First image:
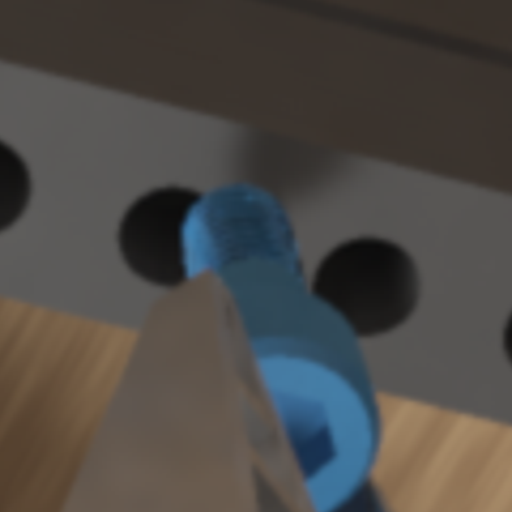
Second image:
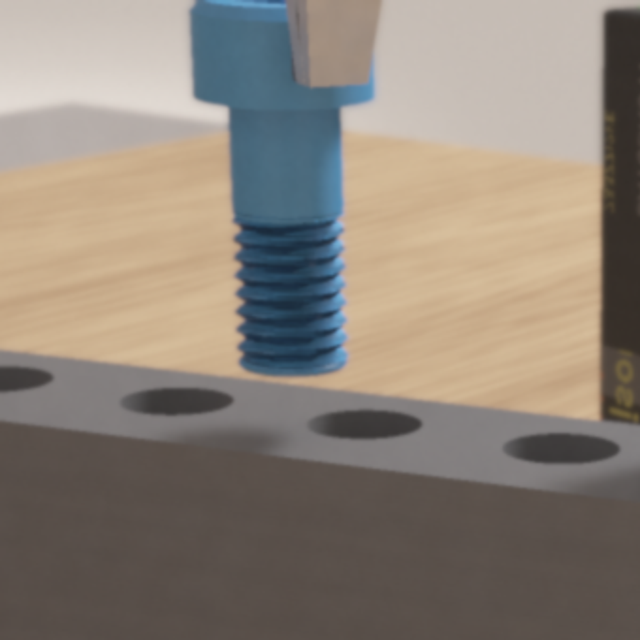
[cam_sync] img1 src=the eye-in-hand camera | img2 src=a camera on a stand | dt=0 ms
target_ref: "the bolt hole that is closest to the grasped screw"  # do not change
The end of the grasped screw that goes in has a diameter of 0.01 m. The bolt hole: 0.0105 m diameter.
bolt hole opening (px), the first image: (172, 237)
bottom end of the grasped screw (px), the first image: (237, 231)
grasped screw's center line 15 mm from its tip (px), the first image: (254, 318)
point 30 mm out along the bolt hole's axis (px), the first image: (193, 423)
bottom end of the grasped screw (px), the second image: (293, 365)
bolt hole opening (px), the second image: (364, 424)
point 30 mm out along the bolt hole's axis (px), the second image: (356, 88)
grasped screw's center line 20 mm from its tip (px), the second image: (285, 137)
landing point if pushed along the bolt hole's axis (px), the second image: (295, 432)
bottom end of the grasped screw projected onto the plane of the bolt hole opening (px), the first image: (231, 200)
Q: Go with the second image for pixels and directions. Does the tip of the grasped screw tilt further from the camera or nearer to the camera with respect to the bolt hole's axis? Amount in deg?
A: 0°
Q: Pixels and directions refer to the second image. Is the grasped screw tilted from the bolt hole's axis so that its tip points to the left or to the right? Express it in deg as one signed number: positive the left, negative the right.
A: 0
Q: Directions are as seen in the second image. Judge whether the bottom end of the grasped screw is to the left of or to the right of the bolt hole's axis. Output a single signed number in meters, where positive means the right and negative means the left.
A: -0.0062
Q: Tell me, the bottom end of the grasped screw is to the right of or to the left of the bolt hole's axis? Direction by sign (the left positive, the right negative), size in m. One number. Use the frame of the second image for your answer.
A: 0.0062
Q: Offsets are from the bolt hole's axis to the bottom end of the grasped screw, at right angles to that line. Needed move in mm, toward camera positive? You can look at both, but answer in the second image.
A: -2.5 mm
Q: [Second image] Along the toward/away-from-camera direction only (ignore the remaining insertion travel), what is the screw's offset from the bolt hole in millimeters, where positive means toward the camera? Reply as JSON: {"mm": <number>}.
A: {"mm": 2.5}
